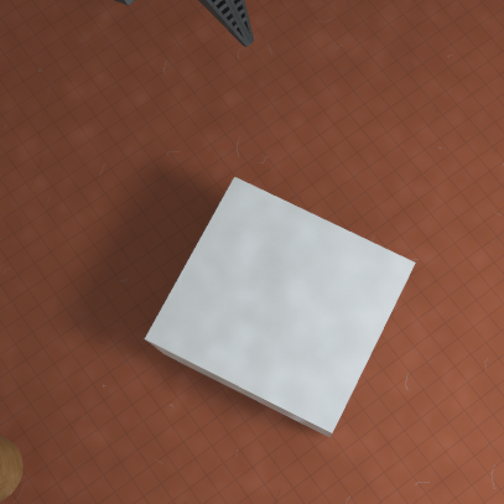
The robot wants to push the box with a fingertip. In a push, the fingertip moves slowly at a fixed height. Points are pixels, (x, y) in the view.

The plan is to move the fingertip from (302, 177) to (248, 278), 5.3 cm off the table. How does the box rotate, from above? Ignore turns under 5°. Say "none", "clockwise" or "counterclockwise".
counterclockwise
